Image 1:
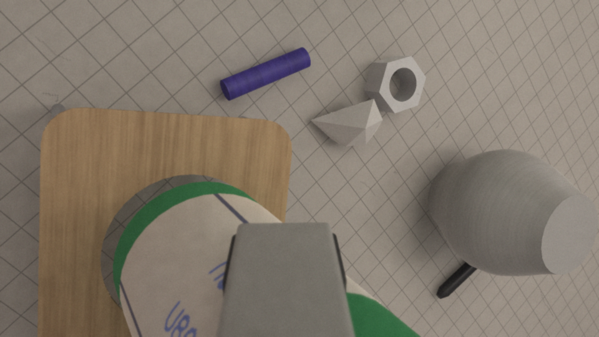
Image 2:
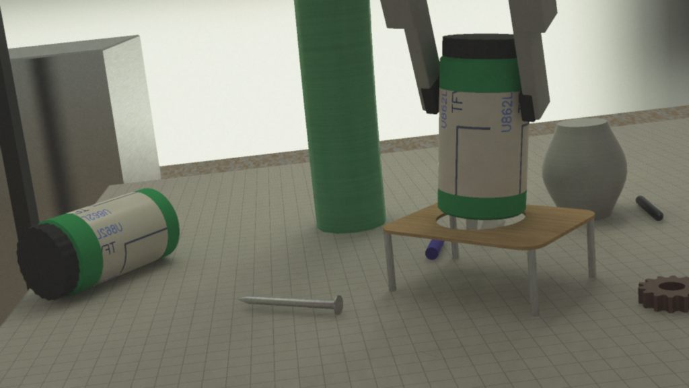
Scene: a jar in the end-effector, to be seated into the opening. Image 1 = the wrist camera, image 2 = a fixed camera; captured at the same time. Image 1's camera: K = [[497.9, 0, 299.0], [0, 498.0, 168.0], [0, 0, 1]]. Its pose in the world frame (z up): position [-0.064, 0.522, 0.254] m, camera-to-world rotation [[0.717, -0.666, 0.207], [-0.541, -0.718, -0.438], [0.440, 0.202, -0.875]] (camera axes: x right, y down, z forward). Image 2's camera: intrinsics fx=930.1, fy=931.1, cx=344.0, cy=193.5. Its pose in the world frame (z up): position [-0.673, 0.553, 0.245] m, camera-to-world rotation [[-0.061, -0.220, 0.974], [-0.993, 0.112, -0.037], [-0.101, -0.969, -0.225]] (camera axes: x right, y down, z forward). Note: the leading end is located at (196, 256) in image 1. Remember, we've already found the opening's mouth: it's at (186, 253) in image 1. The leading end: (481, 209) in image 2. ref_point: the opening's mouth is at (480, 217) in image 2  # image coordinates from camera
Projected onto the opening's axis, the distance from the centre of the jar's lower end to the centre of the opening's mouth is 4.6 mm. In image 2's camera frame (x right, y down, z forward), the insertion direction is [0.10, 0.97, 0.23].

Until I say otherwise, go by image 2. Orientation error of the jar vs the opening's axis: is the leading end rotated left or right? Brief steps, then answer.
Leading end at (481, 209)
50 mm back along its center line: (483, 135)
If it were straight, that would be at (476, 136)
The difference has a component of 7.1 px right
At about 1.54 px/mm, that's 7.1 / 1.54 = 4.6 mm
Its tail end leans asin(4.6 / 50) = 5° that way, so its leading end points left
Answer: Left
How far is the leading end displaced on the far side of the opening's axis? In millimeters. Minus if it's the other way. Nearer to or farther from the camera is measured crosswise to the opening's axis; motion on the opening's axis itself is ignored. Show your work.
Image 2: leading end at (481, 209), opening at (480, 217)
Image 1: leading end at (196, 256), opening at (186, 253)
Let g be the gap along the axis, d the offset away from image 2's camera, and s the offset to the right in image 2
s ≈ 1.0 mm
In image 2 it looks 5.0 mm out along the axis: 0.97 g + 0.26 d = 5.0
In image 1 it looks 2.1 mm across the axis (right is positive): 1.0 d - 0.03 s = 2.1
Solving: g = 4.6 mm, d = 2.1 mm
Answer: 2.1
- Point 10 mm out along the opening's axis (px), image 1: (193, 263)
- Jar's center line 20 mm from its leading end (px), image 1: (214, 281)
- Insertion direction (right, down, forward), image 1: [-0.44, -0.20, 0.88]
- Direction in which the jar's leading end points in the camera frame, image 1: [-0.48, -0.28, 0.83]
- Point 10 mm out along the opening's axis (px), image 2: (479, 202)
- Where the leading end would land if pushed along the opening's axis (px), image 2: (481, 216)
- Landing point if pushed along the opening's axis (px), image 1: (193, 251)
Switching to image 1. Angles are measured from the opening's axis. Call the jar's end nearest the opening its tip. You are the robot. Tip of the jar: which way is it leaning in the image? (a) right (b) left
b
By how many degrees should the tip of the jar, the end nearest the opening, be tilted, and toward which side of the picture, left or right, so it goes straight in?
2° to the right
